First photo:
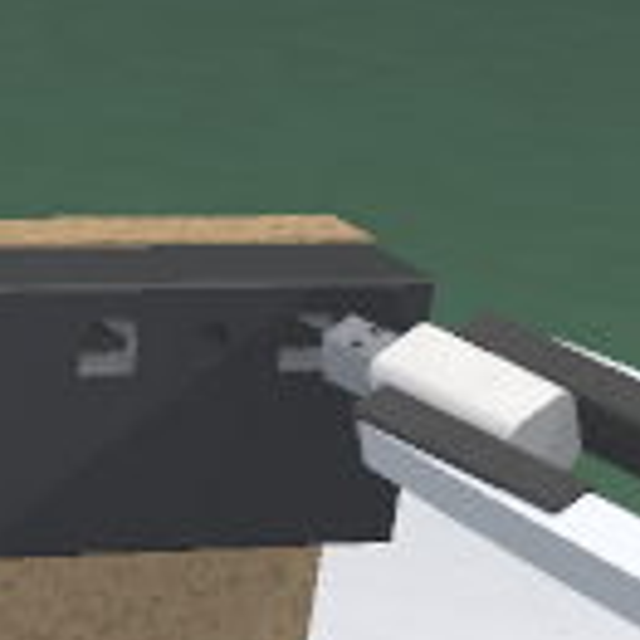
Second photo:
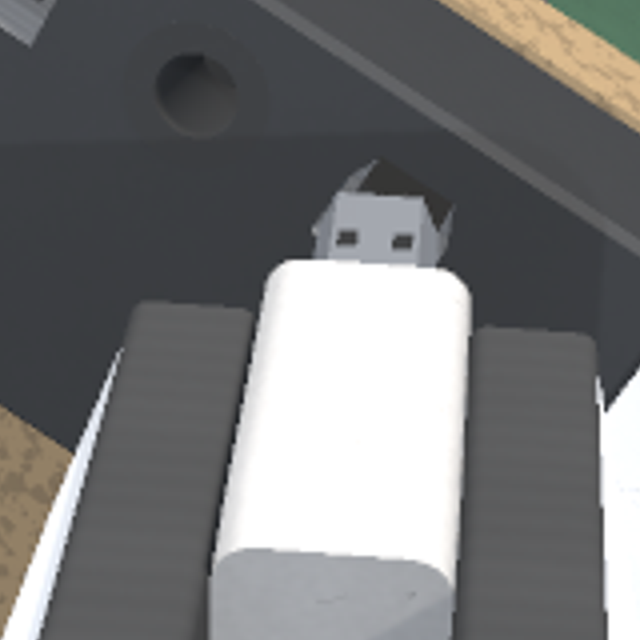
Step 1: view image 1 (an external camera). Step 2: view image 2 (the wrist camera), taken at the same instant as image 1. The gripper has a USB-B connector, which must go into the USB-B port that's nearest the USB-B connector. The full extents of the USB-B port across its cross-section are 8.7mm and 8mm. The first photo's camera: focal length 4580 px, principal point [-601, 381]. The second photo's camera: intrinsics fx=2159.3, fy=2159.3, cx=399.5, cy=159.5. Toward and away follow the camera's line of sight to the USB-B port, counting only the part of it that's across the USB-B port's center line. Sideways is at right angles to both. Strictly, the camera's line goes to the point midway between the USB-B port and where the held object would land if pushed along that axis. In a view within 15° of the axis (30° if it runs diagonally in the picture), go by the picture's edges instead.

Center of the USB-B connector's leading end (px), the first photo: [340, 343]
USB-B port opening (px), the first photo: [308, 342]
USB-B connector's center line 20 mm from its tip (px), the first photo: [444, 394]
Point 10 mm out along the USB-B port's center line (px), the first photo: [345, 363]
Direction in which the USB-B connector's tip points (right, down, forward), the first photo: [-0.56, -0.36, 0.75]
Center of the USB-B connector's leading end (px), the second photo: [378, 240]
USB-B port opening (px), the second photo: [389, 223]
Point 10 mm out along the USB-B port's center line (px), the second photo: [354, 277]
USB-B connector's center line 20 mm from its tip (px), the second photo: [356, 423]
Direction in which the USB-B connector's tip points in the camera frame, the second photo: [0.06, -0.51, 0.86]
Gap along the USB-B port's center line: 8 mm
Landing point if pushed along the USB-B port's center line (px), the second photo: [405, 198]
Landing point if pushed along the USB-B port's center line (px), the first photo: [310, 327]
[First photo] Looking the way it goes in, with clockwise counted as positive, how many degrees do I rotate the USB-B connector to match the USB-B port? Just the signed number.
+27
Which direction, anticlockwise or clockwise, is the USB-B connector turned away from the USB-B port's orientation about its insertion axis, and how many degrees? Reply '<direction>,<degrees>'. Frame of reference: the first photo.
anticlockwise,27
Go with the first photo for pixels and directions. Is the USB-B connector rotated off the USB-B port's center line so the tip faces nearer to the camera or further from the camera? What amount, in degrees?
14° nearer
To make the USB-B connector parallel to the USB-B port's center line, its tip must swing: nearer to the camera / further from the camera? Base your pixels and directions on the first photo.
Further
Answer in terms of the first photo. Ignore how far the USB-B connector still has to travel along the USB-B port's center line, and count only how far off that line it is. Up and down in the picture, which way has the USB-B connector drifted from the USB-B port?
Up
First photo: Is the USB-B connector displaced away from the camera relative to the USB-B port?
No
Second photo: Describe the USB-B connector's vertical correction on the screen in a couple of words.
Move it down
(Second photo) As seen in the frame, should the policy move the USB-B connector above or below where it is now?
Below
